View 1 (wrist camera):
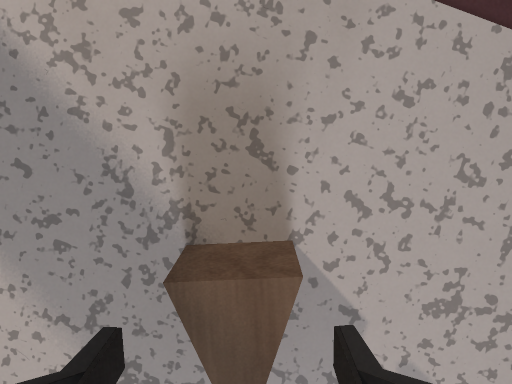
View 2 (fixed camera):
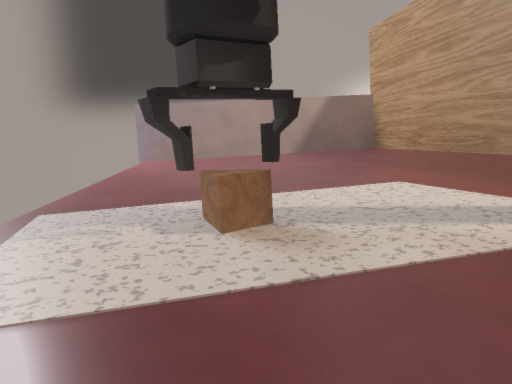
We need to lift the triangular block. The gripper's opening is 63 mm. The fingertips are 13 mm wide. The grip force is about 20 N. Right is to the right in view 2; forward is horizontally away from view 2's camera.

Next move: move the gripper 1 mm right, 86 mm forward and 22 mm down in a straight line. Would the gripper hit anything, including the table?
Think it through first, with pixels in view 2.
Path of the gripper's tip: [231, 165] to [239, 184]
Height above the table: 41 mm to 18 mm
After 41 mm, a finger hits the triangular block at [203, 171].
Answer: Yes
